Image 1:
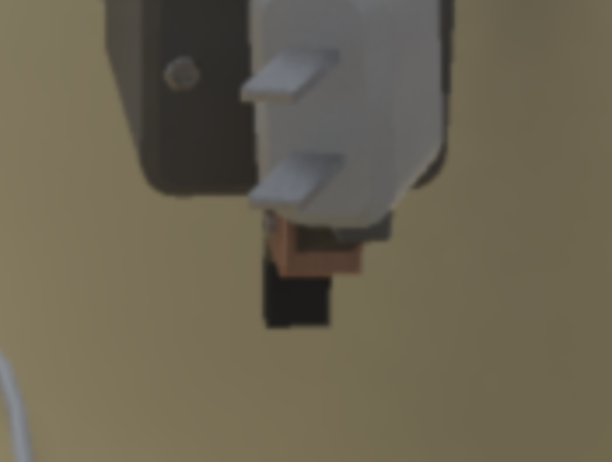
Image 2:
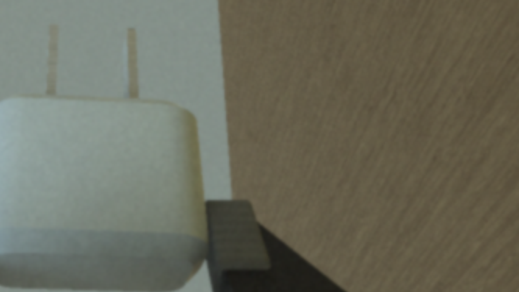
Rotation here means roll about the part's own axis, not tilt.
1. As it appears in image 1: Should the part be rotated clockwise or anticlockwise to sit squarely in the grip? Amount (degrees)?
5 degrees clockwise
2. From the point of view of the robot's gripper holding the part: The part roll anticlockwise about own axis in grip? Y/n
No
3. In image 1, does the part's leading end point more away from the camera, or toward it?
Toward
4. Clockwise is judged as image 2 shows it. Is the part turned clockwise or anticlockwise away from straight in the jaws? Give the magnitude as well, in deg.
5 degrees clockwise
